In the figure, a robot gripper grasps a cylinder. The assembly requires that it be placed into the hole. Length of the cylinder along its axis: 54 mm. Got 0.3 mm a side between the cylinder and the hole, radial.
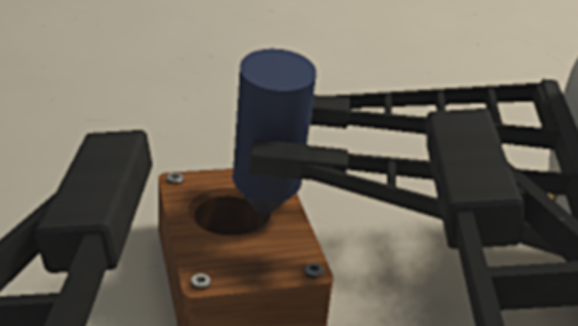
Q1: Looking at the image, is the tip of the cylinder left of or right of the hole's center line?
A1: Right
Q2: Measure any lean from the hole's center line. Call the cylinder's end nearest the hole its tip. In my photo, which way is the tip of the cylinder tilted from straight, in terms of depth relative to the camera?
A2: Away from the camera
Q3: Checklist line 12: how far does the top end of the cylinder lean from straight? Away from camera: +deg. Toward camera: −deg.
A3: -6.4°
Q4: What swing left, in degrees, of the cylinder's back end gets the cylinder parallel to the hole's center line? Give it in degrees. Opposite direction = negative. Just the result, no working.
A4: 0.9
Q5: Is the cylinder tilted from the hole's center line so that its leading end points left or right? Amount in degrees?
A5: 0.9 deg left
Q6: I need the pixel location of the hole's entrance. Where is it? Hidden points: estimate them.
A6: x=229, y=210
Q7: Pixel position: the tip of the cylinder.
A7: x=264, y=210
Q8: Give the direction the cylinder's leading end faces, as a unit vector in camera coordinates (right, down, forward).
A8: [-0.13, 0.76, 0.64]
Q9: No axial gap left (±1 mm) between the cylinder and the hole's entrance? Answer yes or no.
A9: Yes
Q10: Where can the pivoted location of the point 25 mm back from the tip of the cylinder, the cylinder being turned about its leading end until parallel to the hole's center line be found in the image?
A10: x=269, y=143
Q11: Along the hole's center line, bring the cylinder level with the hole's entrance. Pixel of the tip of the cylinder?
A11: x=264, y=211
